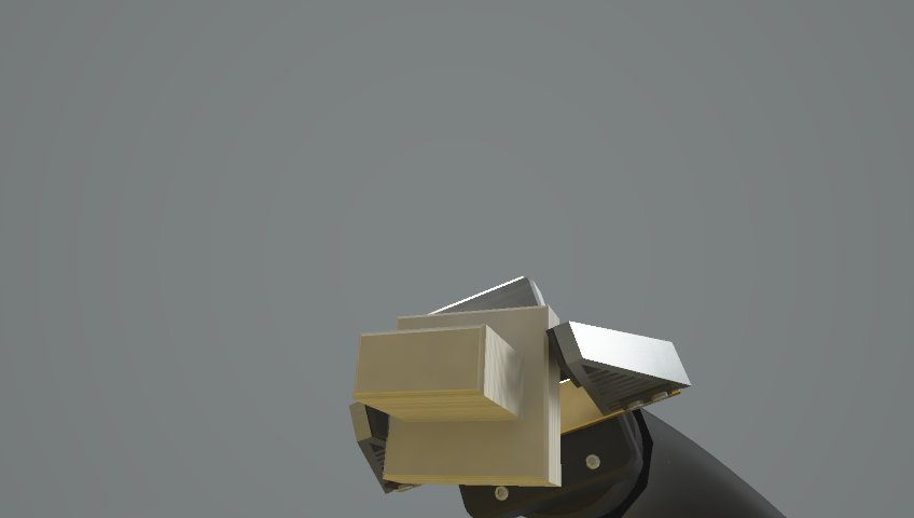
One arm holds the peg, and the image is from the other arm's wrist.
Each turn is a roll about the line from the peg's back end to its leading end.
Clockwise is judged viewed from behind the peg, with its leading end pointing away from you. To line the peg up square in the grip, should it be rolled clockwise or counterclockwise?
Clockwise
